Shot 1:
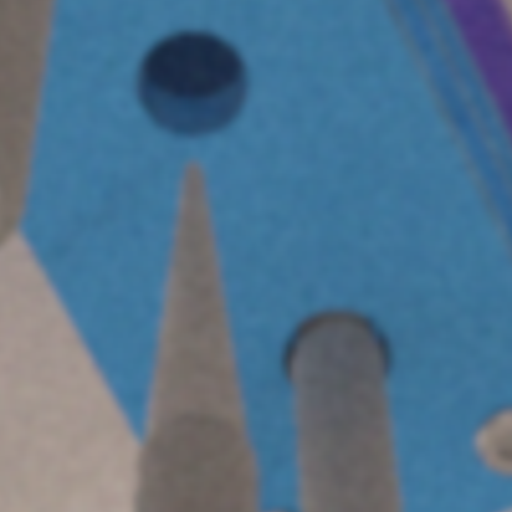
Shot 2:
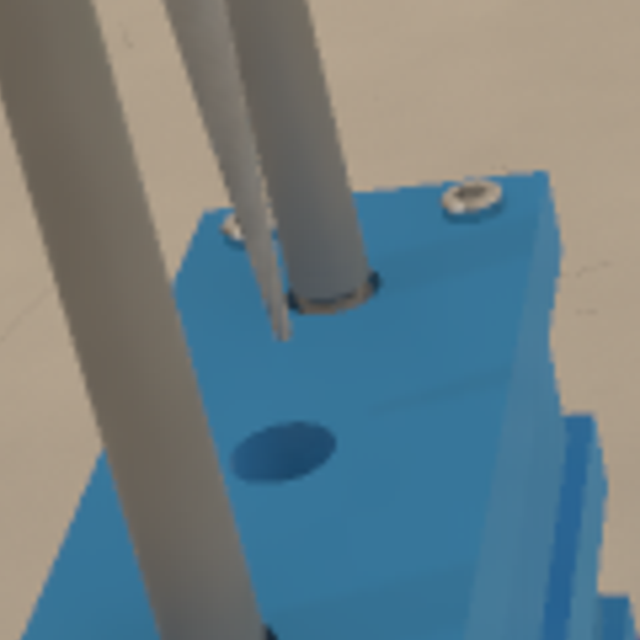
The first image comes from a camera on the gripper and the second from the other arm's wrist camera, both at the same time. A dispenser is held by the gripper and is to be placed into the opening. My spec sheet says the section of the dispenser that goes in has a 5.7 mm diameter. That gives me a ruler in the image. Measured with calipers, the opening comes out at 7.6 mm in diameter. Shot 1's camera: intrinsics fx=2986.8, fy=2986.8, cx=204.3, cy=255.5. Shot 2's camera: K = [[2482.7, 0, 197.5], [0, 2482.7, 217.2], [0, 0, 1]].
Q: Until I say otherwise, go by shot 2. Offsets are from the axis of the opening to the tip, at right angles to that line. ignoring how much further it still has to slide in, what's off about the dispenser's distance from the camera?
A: it's too far

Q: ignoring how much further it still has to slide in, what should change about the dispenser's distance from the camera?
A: make it closer

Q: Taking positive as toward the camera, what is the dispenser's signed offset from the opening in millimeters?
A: -2 mm

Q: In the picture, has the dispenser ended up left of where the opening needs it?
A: No
